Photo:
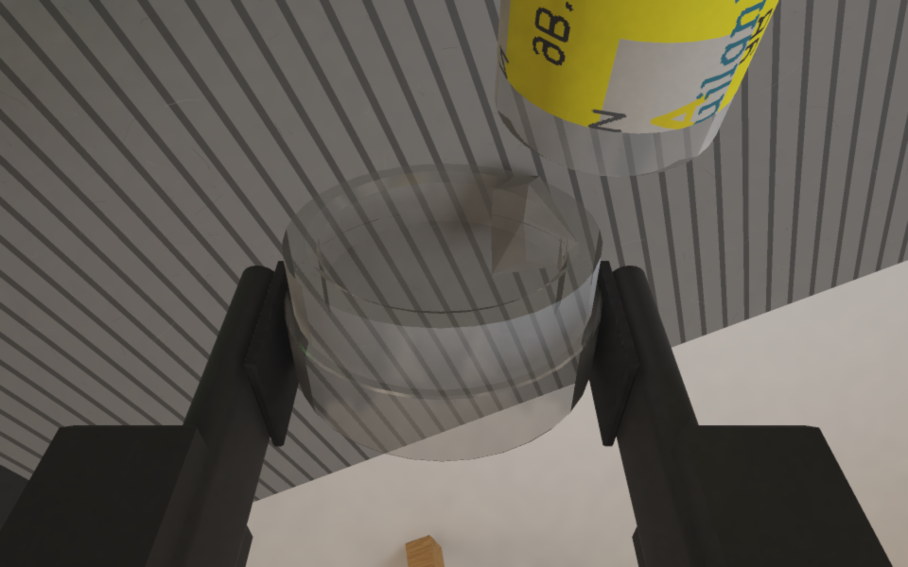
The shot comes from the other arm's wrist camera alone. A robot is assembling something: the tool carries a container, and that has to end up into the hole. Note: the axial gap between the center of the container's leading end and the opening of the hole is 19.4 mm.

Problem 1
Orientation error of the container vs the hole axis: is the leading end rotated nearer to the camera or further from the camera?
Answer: Further
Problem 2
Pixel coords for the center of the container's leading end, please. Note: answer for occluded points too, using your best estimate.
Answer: [602, 109]
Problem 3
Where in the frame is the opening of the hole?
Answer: [442, 228]
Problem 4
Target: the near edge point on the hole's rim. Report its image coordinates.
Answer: [423, 303]
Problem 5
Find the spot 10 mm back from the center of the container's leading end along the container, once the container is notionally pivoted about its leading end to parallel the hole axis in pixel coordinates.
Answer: [613, 32]
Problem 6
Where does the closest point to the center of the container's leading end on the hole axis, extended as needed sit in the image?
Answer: [441, 106]
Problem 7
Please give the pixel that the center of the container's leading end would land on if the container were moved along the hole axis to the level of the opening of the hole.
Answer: [584, 233]
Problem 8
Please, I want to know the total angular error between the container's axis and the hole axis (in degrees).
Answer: 19
